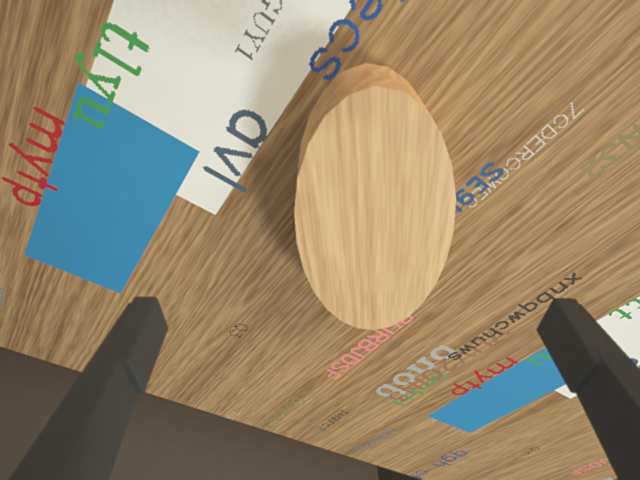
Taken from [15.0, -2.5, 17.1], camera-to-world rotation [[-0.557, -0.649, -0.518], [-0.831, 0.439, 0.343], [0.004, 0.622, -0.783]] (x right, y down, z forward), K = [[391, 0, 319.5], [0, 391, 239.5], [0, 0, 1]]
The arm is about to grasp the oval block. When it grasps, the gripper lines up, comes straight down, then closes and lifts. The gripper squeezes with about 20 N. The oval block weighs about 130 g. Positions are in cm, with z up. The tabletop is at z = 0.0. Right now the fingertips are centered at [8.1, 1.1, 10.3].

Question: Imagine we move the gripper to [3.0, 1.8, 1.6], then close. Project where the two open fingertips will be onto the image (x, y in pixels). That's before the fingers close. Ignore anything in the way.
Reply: [282, 240] and [475, 241]

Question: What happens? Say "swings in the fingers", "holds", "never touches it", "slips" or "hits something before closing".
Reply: holds

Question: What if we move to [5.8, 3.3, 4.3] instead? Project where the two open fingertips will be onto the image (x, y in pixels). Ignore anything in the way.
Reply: [211, 252] and [440, 253]

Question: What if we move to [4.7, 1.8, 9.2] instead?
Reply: [235, 351] and [530, 352]

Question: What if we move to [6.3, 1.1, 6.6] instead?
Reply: [233, 258] and [508, 259]

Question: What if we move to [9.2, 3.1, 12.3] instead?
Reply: [31, 386] and [475, 387]

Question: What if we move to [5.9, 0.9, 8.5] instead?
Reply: [235, 303] and [538, 304]

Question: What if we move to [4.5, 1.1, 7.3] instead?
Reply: [263, 302] and [531, 303]

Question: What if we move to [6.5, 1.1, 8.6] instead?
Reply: [218, 297] and [530, 298]

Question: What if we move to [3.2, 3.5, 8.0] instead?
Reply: [233, 359] and [484, 359]
